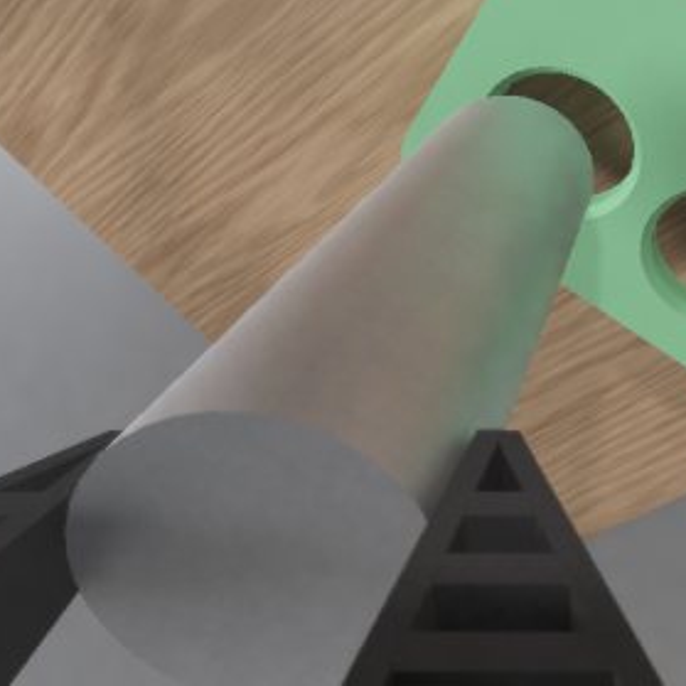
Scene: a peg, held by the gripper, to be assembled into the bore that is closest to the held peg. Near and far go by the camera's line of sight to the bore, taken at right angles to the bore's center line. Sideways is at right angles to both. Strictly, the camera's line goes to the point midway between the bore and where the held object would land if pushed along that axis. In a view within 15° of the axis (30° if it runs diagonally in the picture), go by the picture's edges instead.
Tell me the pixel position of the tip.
[511, 174]

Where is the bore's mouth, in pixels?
[557, 146]

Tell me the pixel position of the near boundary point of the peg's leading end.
[558, 112]

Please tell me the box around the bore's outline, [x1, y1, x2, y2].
[485, 75, 631, 213]

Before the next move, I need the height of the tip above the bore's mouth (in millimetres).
19 mm

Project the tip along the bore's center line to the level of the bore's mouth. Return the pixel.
[545, 133]

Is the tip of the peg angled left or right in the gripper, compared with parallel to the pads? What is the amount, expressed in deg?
0°

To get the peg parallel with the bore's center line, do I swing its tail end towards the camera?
no

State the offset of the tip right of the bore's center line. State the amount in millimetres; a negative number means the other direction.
-4

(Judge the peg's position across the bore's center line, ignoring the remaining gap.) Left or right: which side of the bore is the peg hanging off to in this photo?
left

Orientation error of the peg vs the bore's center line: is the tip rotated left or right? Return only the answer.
left

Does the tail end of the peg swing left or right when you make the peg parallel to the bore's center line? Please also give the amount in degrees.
left, 3°
